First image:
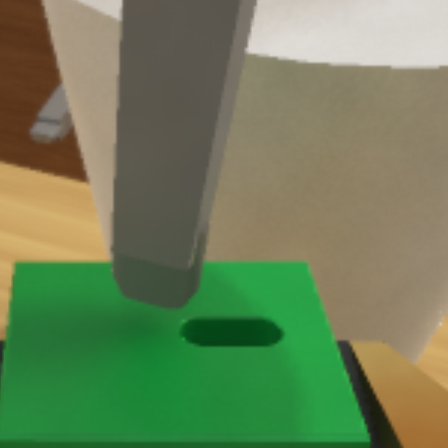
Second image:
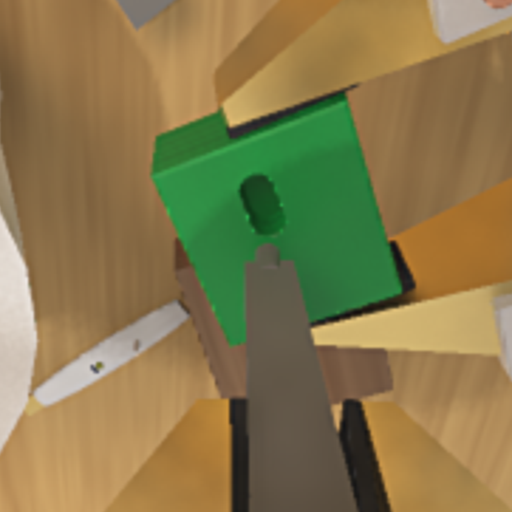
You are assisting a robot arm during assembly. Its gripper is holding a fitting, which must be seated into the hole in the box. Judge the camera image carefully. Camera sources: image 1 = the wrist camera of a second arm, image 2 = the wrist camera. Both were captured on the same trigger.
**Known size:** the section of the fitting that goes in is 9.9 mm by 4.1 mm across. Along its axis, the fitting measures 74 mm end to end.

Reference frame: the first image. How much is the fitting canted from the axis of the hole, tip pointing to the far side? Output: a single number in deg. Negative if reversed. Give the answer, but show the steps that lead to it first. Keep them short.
If it were straight, the fitting would be seen about 56° from end-on
It's seen about 55° from end-on
Its tail end leans 56 - 55 = 1° to the near side, so its tip points to the far side
Answer: 1
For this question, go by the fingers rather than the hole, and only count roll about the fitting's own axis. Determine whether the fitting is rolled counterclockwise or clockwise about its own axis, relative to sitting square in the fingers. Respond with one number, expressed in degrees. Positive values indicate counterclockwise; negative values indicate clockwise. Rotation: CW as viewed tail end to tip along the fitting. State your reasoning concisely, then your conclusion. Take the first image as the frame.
Across its tip, its midline runs from (121, 288) to (184, 304)
Square in the fingers, that would run from (121, 287) to (184, 305)
So it's rolled about 2° counterclockwise
Answer: 2
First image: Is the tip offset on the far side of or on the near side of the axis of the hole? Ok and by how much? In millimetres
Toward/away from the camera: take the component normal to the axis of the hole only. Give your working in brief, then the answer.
The first image: tip at (152, 296), hole at (231, 330)
The second image: tip at (266, 264), hole at (262, 206)
Let g be the gap along the axis, d the offset away from the first image's camera, and s the offset to the right in the first image
s ≈ -8.9 mm
In the first image it looks 2.7 mm out along the axis: 0.82 g + 0.58 d + 0.03 s = 2.7
In the second image it looks -0.1 mm across the axis (right is positive): -0.99 d - 0.13 s = -0.1
Solving: g = 2.7 mm, d = 1.3 mm
Answer: far side, 1.3 mm
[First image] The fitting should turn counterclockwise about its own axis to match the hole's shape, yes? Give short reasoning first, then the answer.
Across its tip, its midline runs from (121, 288) to (184, 304)
Matched to the hole, that would run from (119, 294) to (185, 298)
So it's rolled about 20° clockwise
Answer: yes
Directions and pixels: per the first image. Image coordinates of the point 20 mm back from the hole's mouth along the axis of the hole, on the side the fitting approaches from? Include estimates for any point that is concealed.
(252, 161)
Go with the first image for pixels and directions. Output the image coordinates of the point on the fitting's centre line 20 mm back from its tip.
(175, 126)
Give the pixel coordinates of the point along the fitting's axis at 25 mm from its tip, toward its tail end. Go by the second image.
(275, 344)
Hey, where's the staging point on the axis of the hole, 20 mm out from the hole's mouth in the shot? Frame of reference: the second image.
(267, 271)
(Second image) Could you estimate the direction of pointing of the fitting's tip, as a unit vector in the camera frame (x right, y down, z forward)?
[0.01, -0.64, 0.77]
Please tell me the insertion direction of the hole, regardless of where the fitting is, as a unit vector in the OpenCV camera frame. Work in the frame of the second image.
[0.03, -0.69, 0.73]
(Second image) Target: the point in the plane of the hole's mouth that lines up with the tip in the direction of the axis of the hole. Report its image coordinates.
(265, 255)
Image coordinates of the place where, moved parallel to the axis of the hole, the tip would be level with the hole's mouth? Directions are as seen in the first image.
(151, 317)
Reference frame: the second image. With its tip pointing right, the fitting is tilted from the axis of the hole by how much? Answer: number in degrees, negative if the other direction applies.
-1
